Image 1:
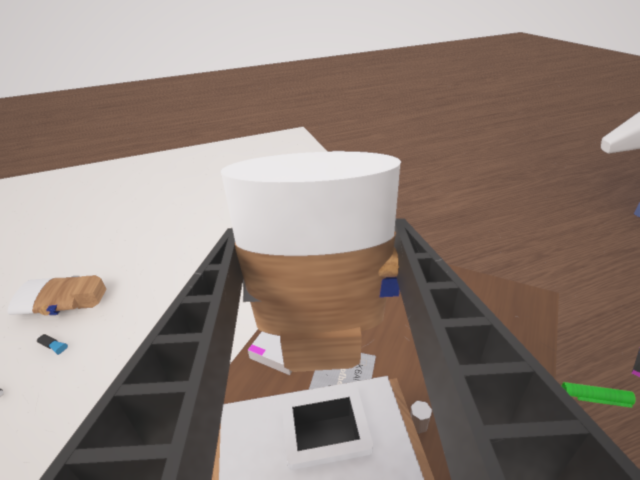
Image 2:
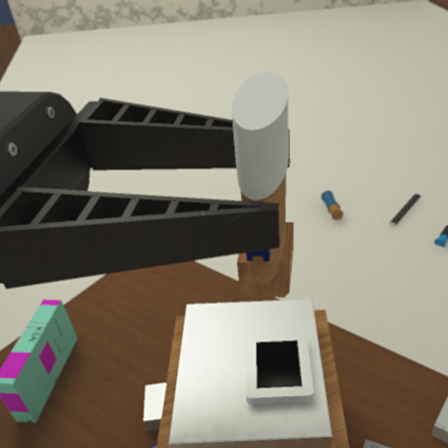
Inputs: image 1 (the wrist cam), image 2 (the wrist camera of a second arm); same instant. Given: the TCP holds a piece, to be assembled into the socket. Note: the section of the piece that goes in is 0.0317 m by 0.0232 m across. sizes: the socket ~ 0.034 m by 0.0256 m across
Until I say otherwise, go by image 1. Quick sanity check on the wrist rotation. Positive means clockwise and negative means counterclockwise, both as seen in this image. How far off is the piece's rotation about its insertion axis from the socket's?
7°
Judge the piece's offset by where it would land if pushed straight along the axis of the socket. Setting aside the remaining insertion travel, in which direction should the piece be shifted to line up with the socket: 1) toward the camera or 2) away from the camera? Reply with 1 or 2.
2
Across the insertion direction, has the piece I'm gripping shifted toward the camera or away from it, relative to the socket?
It has shifted toward the camera.
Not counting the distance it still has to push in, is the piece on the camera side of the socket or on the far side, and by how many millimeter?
On the camera side, 3.8 mm.
